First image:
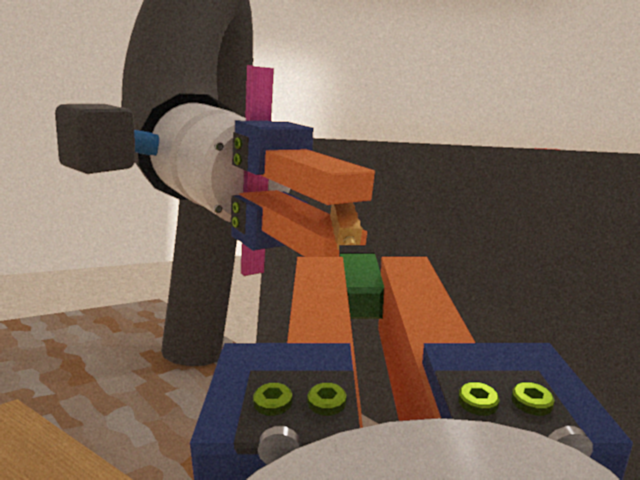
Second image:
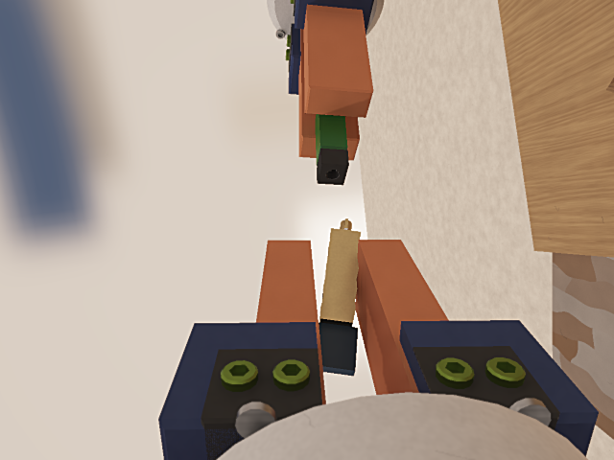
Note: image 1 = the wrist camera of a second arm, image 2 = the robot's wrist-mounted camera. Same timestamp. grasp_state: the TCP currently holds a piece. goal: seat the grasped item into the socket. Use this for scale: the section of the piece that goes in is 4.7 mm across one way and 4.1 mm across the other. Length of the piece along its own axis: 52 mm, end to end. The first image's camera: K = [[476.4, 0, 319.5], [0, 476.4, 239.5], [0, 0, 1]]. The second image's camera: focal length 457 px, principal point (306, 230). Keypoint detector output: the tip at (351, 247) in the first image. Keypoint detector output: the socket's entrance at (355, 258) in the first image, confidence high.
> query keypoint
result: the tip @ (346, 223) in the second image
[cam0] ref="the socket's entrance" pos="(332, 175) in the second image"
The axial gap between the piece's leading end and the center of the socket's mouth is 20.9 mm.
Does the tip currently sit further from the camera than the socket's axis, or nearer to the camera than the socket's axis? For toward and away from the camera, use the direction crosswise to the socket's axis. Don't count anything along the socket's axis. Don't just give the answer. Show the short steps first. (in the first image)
The first image: tip at (351, 247), socket at (355, 258)
The second image: tip at (346, 223), socket at (332, 175)
Let g be the gap along the axis, d the offset away from the first image's camera, and s the offset to the right in the first image
s ≈ -0.6 mm
In the first image it looks 4.5 mm out along the axis: 0.38 g - 0.92 d = 4.5
In the second image it looks 16.5 mm out along the axis: 0.76 g + 0.24 d + 0.6 s = 16.5
Solving: g = 21.0 mm, d = 3.8 mm
=> Further
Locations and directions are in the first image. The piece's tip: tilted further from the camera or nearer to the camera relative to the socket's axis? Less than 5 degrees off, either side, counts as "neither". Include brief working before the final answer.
Tip at (351, 247)
30 mm back along its center line: (342, 214)
If it were straight, that would be at (347, 223)
The difference has a component of 10.3 px nearer to the camera
At about 2.13 px/mm, that's 10.3 / 2.13 = 4.8 mm
Its rear end leans asin(4.8 / 30) = 9° that way, so its tip points further from the camera
=> Further
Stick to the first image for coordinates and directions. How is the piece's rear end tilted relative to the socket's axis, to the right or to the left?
Left
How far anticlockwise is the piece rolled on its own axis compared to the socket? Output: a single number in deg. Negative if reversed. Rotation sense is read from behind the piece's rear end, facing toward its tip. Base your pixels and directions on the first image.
5
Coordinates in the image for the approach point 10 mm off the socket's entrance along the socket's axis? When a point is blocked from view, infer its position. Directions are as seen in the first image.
(353, 248)
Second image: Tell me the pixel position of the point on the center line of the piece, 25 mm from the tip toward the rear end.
(339, 286)
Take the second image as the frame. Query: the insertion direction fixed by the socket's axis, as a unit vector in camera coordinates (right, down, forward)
[-0.01, -0.83, 0.55]
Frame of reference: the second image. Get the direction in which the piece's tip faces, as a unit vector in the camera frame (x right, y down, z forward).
[0.13, -0.77, 0.62]
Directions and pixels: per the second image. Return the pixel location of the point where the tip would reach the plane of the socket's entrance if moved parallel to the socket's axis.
(342, 176)
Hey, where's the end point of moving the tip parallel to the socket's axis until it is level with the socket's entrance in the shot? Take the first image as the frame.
(355, 268)
